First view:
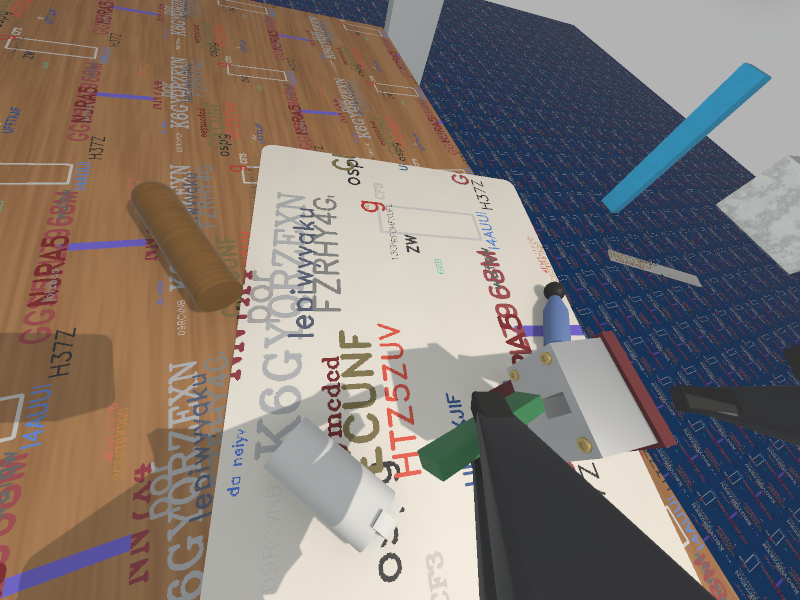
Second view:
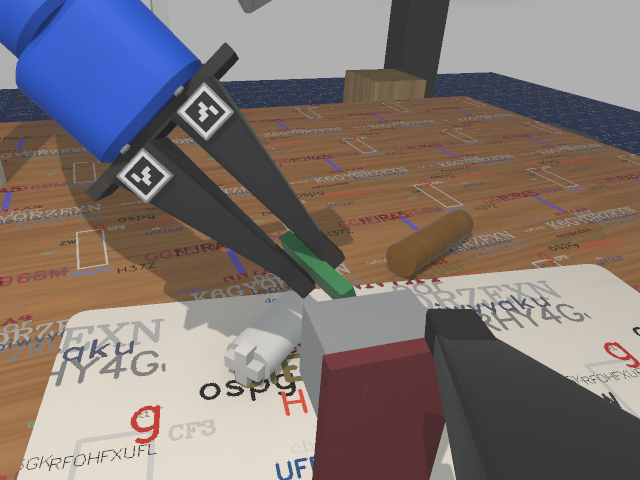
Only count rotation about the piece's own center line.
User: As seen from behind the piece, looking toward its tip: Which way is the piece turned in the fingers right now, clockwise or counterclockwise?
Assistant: counterclockwise

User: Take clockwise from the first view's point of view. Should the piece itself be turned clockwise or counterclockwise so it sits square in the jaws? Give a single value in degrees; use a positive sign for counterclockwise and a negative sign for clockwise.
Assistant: -22

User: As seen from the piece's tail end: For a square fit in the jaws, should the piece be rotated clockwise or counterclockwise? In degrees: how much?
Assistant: 22° clockwise

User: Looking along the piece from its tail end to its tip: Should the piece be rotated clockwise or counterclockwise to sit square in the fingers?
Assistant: clockwise
